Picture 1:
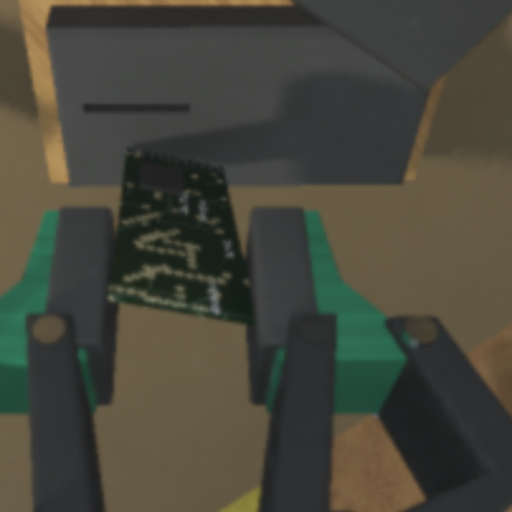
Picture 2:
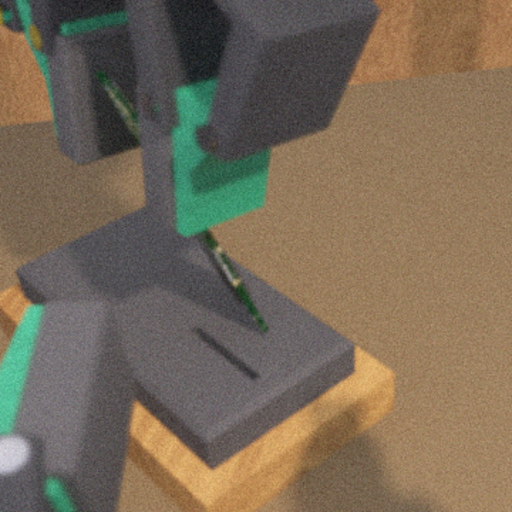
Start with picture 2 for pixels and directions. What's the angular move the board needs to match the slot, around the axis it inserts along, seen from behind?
13 degrees counterclockwise
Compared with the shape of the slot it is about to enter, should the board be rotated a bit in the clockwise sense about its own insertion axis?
No
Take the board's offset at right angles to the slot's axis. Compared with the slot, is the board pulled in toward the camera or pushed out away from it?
Pushed out
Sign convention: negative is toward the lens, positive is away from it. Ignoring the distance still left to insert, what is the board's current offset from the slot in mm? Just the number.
14
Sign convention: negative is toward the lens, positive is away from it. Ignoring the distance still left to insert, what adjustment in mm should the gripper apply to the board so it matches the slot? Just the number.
-14
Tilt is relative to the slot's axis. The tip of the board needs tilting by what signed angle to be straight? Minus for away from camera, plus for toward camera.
+10°
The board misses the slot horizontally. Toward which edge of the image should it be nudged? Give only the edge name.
left
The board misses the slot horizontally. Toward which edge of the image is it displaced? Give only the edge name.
right
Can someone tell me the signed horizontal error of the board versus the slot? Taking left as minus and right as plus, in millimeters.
+6 mm
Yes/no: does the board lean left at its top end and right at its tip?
yes
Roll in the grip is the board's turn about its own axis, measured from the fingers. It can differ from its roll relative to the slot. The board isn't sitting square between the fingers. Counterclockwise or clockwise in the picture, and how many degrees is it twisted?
Clockwise, 13°
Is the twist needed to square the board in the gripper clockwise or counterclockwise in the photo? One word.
counterclockwise
